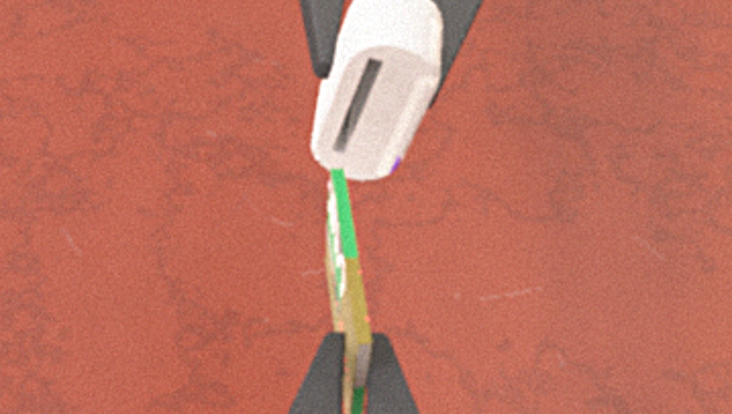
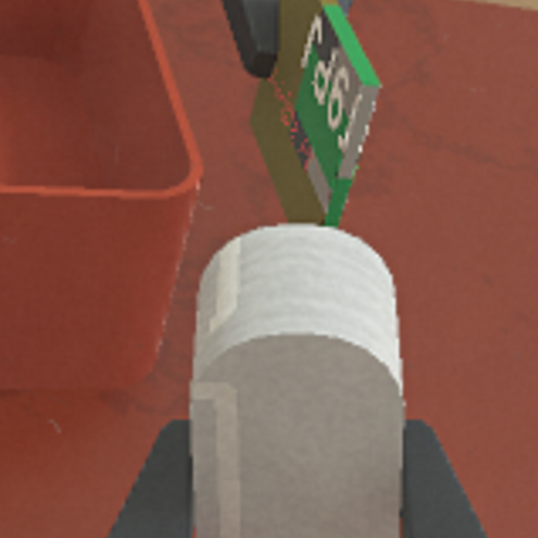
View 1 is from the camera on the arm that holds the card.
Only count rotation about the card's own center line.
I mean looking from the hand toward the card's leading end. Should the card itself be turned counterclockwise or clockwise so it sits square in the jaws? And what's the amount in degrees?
2° counterclockwise
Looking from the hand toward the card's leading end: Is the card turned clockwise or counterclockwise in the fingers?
clockwise
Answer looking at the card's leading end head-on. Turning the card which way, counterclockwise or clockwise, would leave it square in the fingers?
clockwise
